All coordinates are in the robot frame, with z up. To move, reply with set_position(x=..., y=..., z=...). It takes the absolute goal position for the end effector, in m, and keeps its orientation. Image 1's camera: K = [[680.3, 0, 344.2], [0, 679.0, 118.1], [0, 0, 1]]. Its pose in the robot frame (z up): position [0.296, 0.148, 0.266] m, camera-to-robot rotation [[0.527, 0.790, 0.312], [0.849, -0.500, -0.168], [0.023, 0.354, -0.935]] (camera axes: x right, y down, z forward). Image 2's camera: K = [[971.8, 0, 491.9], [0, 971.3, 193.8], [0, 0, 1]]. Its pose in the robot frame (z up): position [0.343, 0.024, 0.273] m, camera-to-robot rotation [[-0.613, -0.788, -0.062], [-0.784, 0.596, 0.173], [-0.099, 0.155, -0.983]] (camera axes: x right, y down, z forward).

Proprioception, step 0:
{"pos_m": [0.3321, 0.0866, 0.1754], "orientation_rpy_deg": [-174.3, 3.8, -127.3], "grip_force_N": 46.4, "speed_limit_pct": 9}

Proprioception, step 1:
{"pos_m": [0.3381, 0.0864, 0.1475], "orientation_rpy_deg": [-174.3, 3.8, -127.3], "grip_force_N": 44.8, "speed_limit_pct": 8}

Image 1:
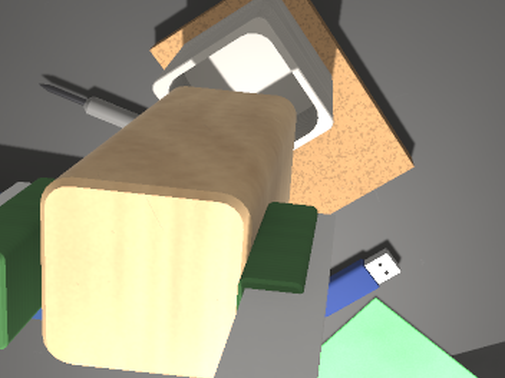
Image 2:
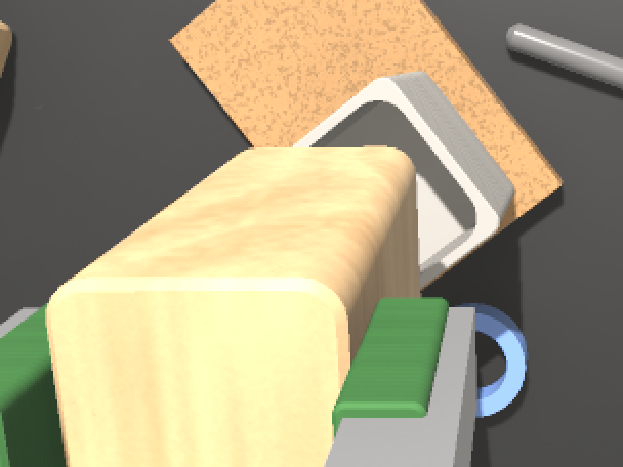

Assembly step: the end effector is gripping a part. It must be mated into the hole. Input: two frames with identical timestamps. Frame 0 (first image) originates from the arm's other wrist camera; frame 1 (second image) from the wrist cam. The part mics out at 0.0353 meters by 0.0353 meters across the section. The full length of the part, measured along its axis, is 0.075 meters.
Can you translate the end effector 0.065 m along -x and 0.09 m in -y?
set_position(x=0.2731, y=-0.0036, z=0.1475)
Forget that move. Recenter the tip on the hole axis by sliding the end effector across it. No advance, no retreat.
set_position(x=0.3376, y=0.0865, z=0.1475)
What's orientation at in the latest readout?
[-174.3, 3.8, -127.3]
